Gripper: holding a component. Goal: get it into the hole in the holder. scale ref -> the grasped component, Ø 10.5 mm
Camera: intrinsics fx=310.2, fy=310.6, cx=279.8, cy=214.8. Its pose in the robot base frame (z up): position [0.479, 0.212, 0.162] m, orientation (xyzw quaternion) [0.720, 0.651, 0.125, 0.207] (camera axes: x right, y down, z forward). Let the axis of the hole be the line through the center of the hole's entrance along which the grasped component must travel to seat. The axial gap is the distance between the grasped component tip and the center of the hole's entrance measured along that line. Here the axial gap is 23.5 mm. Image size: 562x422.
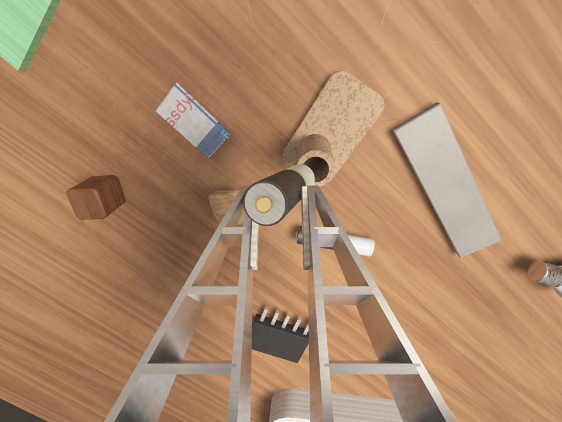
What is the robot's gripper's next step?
Tilt the component's back end 9° right and 13° away from the camera, pivoting on its tip. Shift the component 5.8 mm right and 4.6 mm away from the camera. Then slide it straight in.
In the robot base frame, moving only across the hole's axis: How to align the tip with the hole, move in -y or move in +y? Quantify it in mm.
+y, 5.3 mm
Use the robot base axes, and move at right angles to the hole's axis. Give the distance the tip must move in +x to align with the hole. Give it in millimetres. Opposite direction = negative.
5.2
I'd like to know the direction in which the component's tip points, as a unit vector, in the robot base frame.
[0.24, 0.13, -0.96]
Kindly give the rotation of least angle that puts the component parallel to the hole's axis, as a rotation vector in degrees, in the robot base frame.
[-7, 14, 0]
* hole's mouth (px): x=315, y=169
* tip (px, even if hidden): x=300, y=178
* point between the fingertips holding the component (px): x=280, y=189
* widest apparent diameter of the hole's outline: 27 px
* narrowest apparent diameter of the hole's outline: 25 px
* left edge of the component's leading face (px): x=286, y=178
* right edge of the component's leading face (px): x=314, y=179
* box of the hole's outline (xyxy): [302, 156, 329, 182]
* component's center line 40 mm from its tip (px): x=269, y=200
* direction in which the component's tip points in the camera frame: [0.24, -0.24, 0.94]
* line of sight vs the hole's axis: 19°
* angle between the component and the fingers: 53°
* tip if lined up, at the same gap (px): x=316, y=191
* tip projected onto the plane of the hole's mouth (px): x=302, y=159
